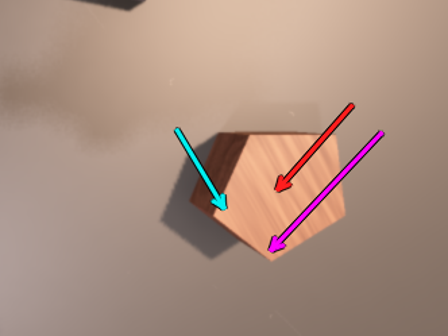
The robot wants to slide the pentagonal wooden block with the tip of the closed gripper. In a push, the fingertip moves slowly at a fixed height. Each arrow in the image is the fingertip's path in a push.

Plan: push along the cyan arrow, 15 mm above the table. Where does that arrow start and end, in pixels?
From (177, 130) to (223, 207)

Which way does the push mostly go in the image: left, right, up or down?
down

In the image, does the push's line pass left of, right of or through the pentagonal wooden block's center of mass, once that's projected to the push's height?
Left of it

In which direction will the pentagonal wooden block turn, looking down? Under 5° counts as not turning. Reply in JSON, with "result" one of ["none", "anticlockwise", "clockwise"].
{"result": "anticlockwise"}
